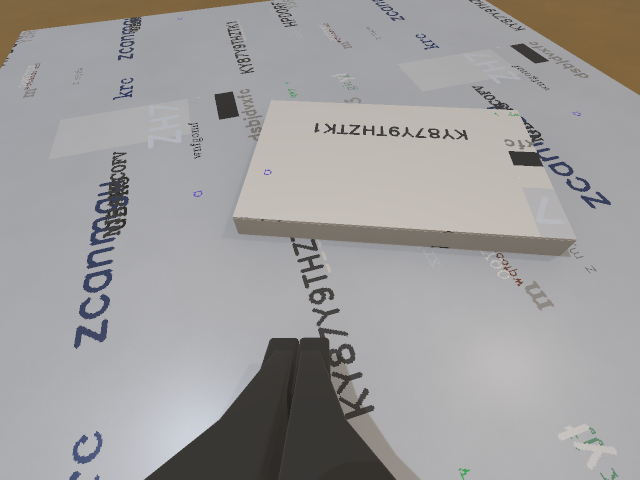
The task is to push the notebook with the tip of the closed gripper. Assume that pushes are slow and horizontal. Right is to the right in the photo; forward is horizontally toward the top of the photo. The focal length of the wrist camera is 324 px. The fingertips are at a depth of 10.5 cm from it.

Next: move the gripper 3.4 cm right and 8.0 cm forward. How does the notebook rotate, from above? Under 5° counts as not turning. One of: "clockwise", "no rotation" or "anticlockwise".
no rotation
